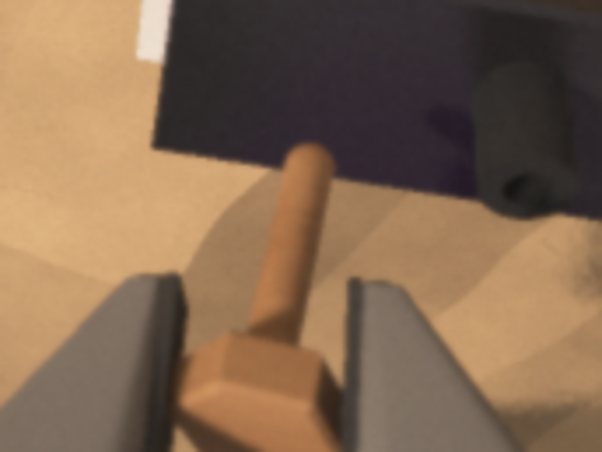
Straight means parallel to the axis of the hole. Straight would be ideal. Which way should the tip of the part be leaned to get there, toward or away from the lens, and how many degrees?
Toward the lens, 3°
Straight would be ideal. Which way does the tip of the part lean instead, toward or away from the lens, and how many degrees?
Away from the lens, 3°
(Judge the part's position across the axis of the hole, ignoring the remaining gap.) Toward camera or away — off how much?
8.5 mm toward the camera.
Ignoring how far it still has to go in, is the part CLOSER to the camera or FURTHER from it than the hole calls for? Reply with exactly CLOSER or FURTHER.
CLOSER
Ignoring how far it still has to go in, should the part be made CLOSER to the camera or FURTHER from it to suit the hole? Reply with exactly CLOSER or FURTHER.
FURTHER
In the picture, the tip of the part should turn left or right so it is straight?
left
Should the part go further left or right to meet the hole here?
right
